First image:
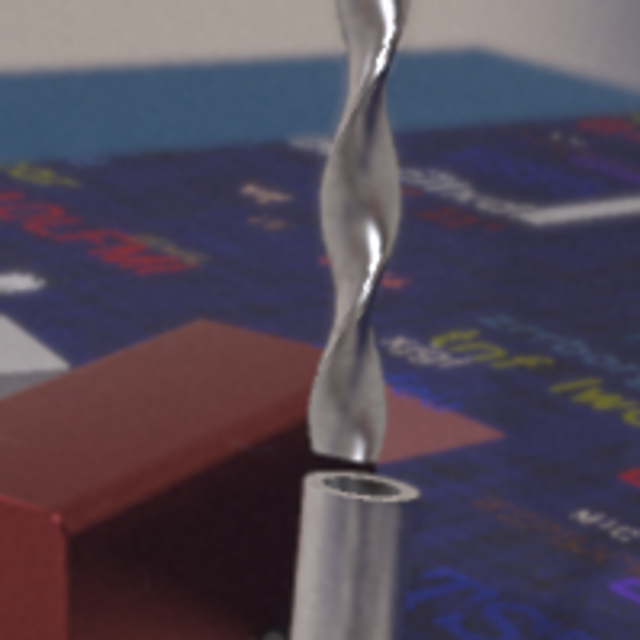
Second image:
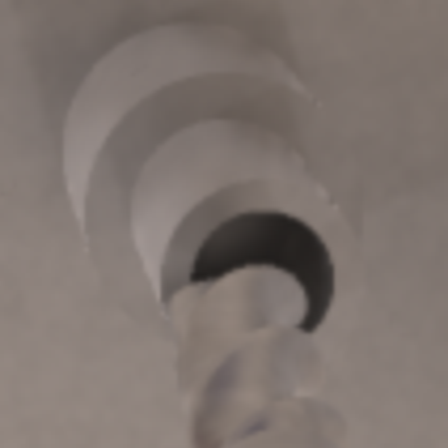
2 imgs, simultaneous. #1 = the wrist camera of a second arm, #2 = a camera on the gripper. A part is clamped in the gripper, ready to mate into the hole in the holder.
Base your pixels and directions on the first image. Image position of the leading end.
(345, 454)
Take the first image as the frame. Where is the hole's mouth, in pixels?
(362, 486)
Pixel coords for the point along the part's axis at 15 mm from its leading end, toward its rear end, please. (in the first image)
(359, 217)
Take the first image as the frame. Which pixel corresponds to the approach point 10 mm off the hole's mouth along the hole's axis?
(377, 334)
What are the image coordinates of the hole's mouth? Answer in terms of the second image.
(262, 282)
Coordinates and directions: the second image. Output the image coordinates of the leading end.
(236, 309)
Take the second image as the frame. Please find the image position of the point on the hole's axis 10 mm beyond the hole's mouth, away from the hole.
(287, 327)
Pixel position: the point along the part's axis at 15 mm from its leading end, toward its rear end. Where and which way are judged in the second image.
(252, 379)
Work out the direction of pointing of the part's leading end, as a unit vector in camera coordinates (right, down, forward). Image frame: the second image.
[0.05, -0.18, 0.98]
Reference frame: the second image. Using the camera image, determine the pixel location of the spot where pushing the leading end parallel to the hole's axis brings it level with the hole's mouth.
(232, 300)
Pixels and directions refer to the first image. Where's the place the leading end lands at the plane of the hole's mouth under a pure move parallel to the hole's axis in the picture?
(342, 483)
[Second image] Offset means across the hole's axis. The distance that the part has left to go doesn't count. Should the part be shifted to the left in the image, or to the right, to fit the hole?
It should be shifted to the right.
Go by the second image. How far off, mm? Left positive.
1.2 mm
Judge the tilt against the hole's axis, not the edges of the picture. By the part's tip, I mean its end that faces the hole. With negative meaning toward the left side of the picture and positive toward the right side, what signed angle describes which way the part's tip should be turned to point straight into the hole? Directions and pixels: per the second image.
-2.7°
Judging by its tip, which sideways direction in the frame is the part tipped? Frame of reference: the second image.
Right
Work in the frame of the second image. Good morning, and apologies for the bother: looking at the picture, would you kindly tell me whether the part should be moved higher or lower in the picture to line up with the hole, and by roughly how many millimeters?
Higher, by 0.7 mm
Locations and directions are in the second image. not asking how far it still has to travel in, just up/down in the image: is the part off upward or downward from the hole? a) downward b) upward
a
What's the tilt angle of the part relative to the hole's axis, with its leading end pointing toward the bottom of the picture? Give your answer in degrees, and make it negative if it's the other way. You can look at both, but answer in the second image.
0.4
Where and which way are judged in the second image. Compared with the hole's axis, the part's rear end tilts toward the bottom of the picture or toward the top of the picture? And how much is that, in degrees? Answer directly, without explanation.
up, 0.4°
